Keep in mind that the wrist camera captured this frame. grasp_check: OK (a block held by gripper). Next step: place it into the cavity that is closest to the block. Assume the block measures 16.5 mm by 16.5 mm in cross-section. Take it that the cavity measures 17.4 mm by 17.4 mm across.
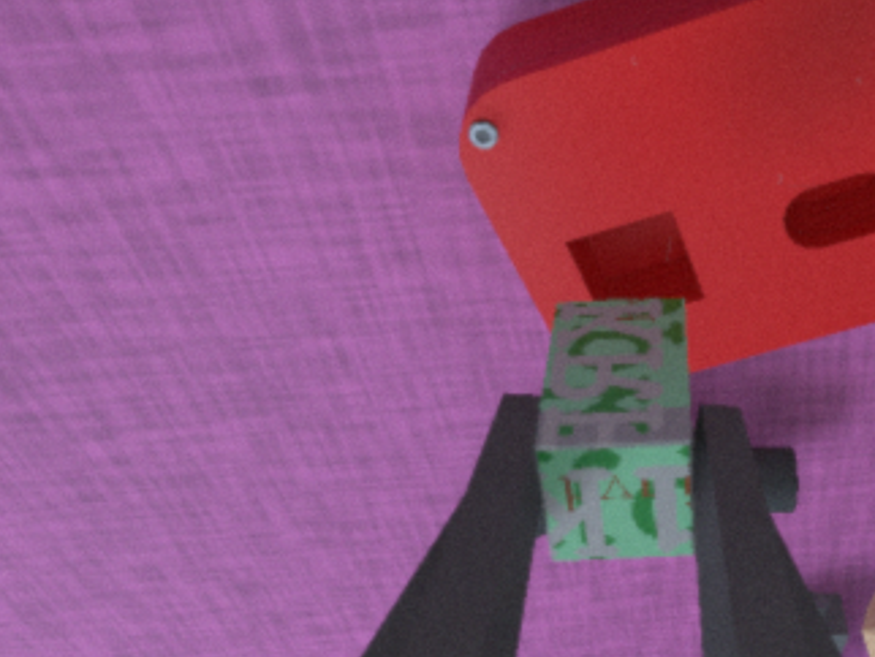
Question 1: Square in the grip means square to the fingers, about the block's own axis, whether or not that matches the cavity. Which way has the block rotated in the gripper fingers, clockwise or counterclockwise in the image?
Counterclockwise
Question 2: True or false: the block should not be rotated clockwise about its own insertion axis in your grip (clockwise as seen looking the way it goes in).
False
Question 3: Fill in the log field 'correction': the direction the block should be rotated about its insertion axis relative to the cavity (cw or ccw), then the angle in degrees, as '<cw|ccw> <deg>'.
ccw 16.2
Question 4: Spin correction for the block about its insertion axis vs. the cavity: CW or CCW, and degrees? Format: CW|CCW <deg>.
CCW 16.2
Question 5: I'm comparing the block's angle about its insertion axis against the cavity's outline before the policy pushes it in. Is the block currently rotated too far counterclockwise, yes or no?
No.
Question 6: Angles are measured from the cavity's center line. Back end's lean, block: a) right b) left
b
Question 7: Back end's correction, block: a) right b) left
a
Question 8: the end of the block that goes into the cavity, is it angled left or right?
right
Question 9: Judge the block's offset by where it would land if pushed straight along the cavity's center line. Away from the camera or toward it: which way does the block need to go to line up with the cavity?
away
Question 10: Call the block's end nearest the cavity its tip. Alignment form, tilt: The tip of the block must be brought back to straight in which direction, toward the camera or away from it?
The tip must be brought back 8.2° toward the camera.
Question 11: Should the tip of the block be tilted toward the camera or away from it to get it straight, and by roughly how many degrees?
Toward the camera, 8.2°
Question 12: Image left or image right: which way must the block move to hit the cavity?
Image right
